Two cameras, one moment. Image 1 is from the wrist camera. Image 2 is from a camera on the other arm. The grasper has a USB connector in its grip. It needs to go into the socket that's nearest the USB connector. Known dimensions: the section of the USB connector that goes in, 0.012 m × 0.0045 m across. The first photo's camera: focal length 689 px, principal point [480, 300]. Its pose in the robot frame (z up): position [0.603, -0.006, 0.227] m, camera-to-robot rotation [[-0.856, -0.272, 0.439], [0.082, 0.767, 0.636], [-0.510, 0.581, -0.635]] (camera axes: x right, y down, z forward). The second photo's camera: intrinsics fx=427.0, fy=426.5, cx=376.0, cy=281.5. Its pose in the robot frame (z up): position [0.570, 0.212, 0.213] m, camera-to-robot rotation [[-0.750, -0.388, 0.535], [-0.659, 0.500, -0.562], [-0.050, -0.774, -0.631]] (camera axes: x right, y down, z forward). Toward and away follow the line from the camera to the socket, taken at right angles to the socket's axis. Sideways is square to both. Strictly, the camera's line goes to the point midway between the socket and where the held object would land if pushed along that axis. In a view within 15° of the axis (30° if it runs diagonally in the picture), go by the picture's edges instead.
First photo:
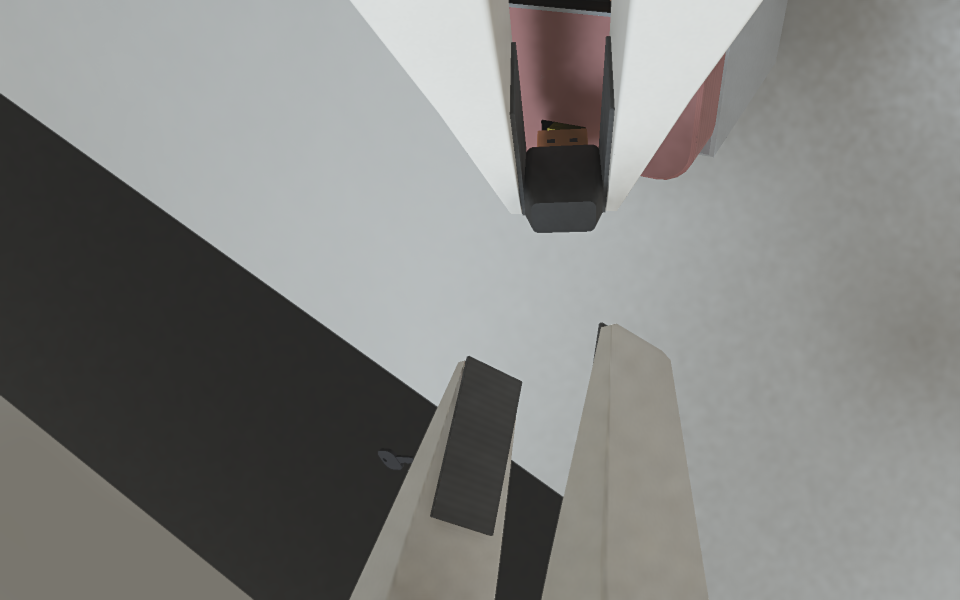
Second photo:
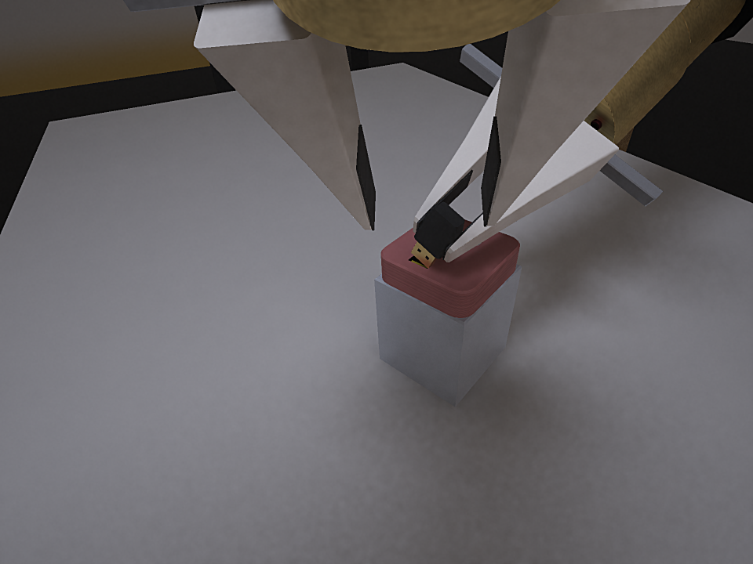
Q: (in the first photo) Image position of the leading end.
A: [562, 137]
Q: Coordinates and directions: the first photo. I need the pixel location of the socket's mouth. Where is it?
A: [563, 132]
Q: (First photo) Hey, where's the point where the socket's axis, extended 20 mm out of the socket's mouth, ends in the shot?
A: [525, 169]
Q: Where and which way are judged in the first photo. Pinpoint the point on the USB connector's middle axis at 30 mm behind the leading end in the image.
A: [563, 206]
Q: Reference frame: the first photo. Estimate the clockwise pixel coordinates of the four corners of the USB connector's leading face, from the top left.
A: [537, 130], [587, 127], [586, 144], [537, 146]
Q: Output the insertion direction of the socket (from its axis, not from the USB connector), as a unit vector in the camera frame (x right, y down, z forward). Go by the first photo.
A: [0.51, -0.58, 0.63]
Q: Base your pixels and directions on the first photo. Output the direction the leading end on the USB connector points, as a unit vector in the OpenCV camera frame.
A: [0.08, -0.66, 0.75]
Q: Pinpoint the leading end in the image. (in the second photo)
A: [421, 258]
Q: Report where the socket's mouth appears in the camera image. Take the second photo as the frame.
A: [420, 262]
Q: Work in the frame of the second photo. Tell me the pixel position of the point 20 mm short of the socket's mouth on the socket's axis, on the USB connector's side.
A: [420, 228]
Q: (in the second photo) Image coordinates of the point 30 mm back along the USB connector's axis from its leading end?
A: [446, 220]
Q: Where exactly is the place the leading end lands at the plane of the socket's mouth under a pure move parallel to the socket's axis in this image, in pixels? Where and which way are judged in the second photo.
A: [421, 262]
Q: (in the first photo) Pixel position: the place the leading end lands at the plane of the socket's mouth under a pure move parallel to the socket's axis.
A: [567, 132]
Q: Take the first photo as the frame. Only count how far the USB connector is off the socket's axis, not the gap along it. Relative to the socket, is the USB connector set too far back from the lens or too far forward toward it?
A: Too far forward toward the lens, 1 mm.
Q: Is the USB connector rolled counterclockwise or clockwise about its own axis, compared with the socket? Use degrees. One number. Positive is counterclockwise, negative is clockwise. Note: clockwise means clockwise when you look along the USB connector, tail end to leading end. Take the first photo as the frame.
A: 0
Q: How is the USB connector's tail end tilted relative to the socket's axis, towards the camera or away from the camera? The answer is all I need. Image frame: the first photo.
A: towards
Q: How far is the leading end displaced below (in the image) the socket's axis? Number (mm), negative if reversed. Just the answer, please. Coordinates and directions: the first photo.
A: 1
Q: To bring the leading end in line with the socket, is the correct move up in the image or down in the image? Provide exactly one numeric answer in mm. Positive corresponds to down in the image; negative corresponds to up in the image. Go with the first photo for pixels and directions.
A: -1
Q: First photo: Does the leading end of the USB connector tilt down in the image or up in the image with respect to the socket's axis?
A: up
